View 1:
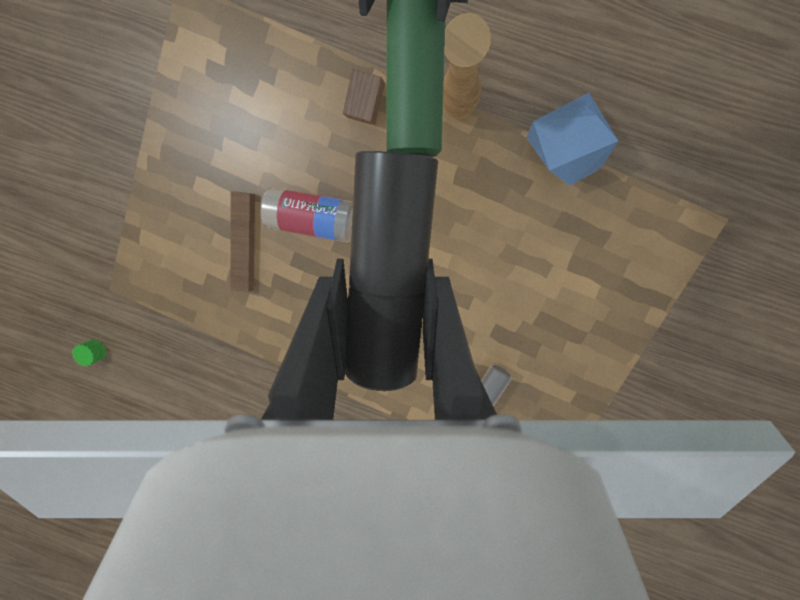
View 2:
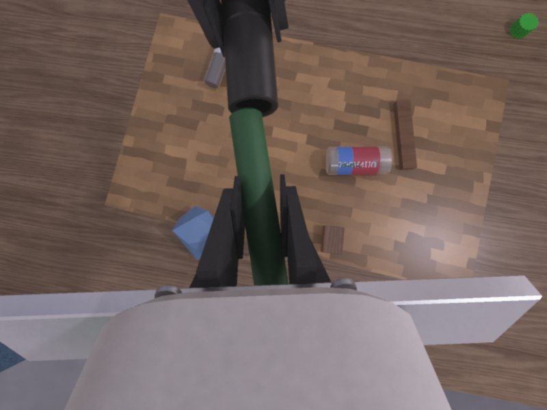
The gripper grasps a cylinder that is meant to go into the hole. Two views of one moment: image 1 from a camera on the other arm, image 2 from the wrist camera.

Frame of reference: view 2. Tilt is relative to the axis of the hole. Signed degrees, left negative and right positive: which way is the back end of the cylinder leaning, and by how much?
+4°
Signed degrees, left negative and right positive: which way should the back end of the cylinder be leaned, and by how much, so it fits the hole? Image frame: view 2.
-4°
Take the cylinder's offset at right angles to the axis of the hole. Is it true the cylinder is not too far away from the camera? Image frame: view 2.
No
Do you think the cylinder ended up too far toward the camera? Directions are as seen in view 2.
No
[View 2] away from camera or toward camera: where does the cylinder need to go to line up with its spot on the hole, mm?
toward camera, 2.8 mm
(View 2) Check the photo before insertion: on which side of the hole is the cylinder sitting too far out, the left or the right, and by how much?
The left, 3.2 mm
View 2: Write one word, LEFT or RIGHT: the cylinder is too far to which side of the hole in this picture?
LEFT
